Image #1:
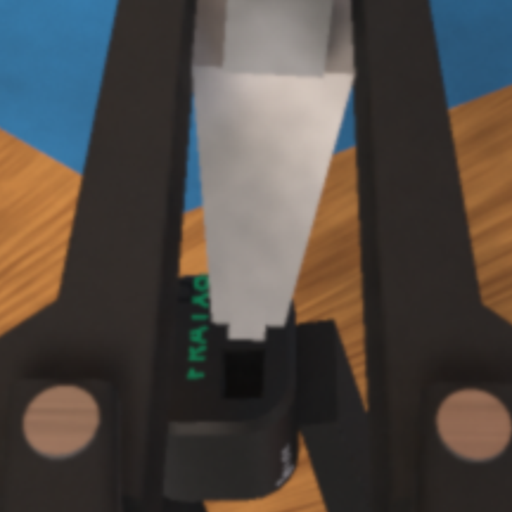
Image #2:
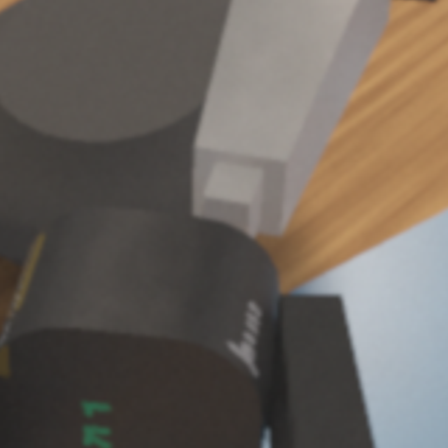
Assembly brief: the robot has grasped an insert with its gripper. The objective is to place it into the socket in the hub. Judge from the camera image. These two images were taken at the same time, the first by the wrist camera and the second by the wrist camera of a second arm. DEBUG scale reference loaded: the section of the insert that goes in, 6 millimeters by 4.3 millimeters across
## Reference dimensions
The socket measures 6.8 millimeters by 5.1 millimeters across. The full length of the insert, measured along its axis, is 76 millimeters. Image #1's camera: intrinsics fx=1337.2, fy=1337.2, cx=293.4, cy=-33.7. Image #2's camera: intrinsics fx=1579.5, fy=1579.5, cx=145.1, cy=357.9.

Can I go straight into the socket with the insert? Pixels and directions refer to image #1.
Not yet. Swing the insert's tail end 6 deg to the left and 3 deg further from the camera, pivoting on its tip. Move the insert 1.1 mm to the left and 0.8 mm nearer to the camera. Then push it straight in.
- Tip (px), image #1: (246, 319)
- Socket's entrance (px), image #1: (242, 373)
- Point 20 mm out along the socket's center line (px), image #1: (233, 270)
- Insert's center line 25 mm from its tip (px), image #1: (259, 183)
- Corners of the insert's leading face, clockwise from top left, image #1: (230, 297), (264, 299), (263, 341), (228, 339)
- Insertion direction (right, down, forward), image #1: [0.03, 0.79, 0.62]
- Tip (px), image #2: (225, 225)
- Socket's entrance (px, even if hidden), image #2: (200, 285)
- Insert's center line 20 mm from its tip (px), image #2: (272, 100)
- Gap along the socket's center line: 9.7 mm
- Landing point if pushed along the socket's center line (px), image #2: (211, 295)
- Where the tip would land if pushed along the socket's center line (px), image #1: (250, 367)
